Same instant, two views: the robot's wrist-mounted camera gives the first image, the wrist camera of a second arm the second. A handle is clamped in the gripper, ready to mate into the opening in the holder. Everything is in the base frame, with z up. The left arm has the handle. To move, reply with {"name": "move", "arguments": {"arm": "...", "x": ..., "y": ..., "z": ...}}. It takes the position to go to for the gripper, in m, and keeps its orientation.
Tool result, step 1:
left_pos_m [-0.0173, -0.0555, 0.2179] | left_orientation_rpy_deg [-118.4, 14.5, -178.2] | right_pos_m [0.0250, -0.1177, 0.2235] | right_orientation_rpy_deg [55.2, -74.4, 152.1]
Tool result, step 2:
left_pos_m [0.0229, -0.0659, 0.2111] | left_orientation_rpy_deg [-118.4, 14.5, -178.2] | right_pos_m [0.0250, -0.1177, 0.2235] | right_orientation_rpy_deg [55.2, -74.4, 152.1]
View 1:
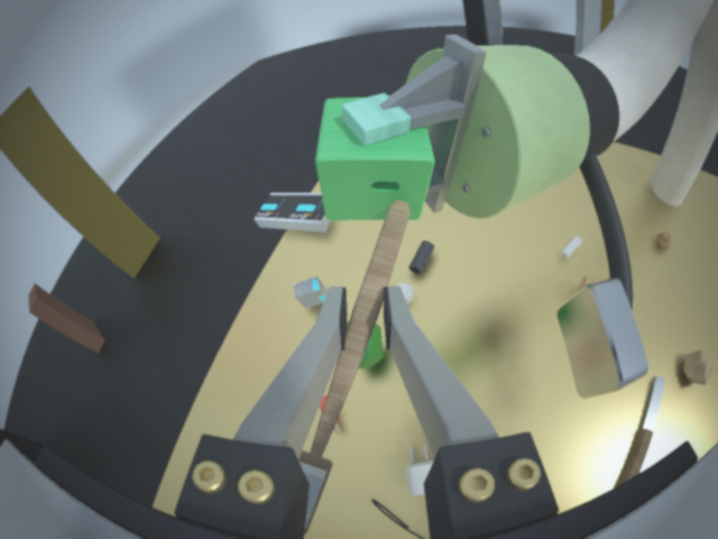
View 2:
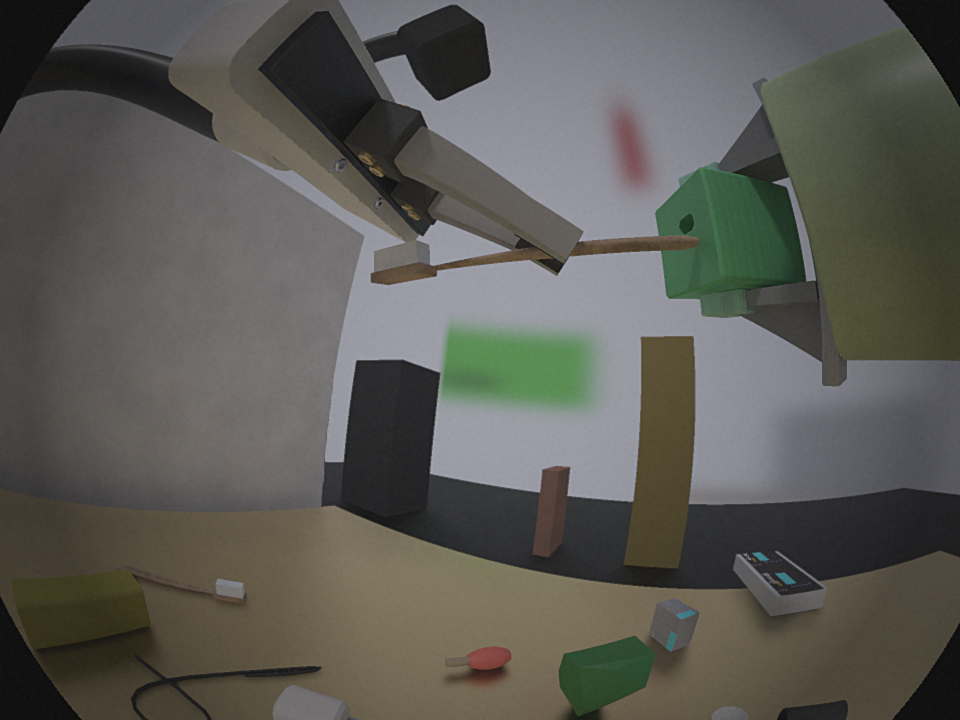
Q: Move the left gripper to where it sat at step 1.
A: {"name": "move", "arguments": {"arm": "left", "x": -0.0173, "y": -0.0555, "z": 0.2179}}
